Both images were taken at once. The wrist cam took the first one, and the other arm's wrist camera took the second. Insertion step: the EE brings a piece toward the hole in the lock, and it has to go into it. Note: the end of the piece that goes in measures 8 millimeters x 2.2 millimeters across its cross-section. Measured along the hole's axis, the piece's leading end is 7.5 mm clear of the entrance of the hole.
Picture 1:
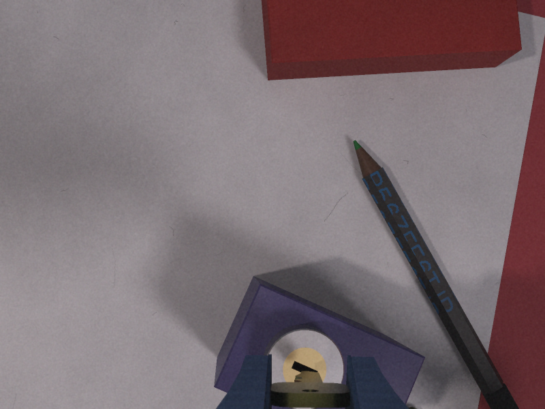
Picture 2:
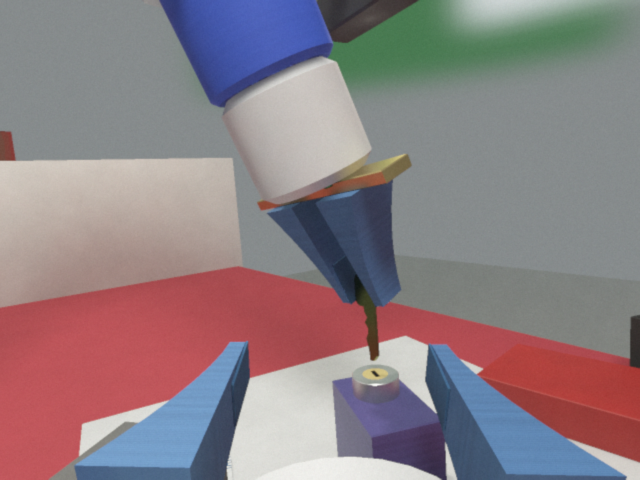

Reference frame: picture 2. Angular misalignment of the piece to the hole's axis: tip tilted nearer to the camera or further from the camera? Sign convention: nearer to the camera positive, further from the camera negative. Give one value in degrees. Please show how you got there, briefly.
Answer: If it were straight, the piece would be seen about 67° from end-on
It's seen about 74° from end-on
Its back end leans 74 - 67 = 7° further from the camera, so its tip points nearer to the camera
=> 7

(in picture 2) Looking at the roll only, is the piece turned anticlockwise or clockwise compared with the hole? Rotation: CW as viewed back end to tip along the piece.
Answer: anticlockwise

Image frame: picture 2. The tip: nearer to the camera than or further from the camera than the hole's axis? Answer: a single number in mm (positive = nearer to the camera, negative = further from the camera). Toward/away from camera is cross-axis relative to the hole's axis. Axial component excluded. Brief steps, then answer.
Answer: Picture 2: tip at (373, 360), hole at (375, 373)
Picture 1: tip at (305, 375), hole at (304, 369)
Let g be the gap along the axis, d the offset away from picture 2's camera, and s the offset to the right in picture 2
s ≈ -0.6 mm
In picture 2 it looks 7.0 mm out along the axis: 0.91 g + 0.42 d = 7.0
In picture 1 it looks 1.4 mm out along the axis: 0.22 g - 0.95 d - 0.21 s = 1.4
Solving: g = 7.5 mm, d = 0.4 mm
=> -0.4
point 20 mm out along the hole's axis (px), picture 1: (313, 383)
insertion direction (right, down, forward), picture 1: [-0.08, 0.06, 0.99]
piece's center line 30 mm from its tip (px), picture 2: (369, 305)
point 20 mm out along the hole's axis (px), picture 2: (373, 338)
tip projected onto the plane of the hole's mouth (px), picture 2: (374, 373)
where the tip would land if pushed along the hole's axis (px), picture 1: (302, 370)
